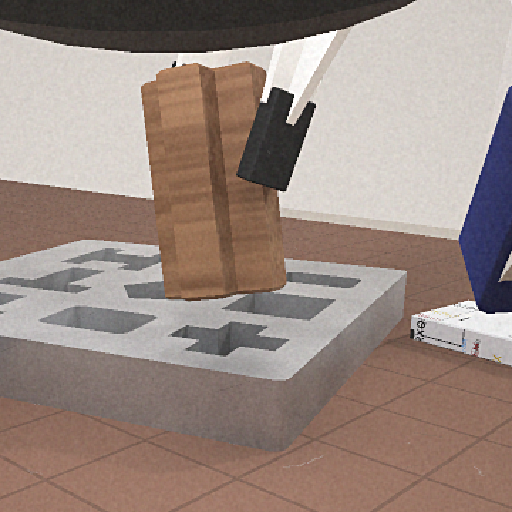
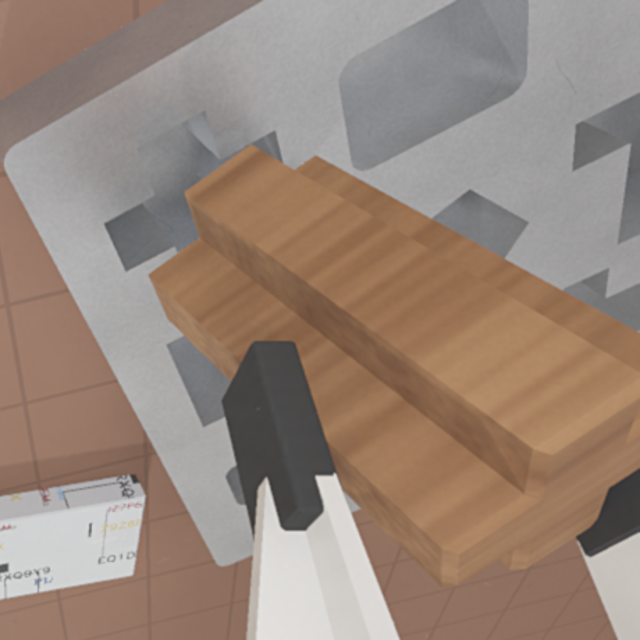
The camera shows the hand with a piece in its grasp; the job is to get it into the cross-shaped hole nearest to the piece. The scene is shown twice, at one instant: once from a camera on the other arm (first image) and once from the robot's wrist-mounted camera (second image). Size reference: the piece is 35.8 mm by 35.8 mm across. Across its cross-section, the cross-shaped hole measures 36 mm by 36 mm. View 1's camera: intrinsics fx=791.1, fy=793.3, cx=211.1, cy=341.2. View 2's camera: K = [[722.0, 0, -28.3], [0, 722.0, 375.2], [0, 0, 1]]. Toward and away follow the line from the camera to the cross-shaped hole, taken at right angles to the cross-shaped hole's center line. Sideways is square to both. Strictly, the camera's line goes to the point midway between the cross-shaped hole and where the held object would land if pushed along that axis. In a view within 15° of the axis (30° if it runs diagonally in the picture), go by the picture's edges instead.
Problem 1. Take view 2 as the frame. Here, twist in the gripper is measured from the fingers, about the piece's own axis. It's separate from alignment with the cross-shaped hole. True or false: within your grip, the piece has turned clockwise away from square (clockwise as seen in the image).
False
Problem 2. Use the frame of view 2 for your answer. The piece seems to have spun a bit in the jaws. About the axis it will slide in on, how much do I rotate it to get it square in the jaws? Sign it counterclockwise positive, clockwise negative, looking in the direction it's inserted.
-29°
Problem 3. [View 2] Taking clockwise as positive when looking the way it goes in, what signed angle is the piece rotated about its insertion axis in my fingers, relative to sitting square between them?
-29°
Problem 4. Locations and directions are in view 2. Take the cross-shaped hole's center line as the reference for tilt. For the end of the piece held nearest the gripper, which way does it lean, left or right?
right
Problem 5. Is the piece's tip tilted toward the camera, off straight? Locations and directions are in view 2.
Yes.
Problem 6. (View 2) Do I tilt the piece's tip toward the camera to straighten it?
No.
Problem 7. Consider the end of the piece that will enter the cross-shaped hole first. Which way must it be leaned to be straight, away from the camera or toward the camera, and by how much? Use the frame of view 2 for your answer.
Away from the camera, 9°
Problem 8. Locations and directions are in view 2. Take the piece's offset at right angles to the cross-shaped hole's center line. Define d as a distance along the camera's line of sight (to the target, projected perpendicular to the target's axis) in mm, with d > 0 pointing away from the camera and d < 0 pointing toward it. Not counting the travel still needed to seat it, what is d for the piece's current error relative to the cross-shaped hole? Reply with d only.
1.2
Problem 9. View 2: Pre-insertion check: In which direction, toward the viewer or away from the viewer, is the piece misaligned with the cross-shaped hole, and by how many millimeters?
Away from the viewer, 1.2 mm
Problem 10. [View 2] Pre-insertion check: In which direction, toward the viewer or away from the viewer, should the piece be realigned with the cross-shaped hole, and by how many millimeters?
Toward the viewer, 1.2 mm
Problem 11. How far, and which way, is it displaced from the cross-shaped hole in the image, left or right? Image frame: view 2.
1.1 mm right
